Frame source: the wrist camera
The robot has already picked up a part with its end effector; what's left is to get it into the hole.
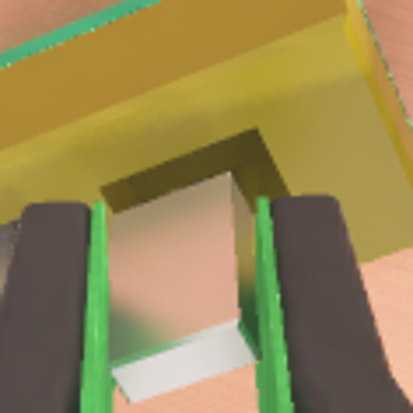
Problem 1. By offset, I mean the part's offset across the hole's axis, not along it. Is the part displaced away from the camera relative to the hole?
No

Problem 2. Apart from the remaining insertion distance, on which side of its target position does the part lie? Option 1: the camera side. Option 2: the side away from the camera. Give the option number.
1

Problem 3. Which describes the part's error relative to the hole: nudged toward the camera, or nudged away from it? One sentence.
It's nudged toward the camera.

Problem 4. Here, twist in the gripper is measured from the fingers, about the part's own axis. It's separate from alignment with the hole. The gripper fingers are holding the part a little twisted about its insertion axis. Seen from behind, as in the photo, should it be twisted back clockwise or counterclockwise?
Clockwise

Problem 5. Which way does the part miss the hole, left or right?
left
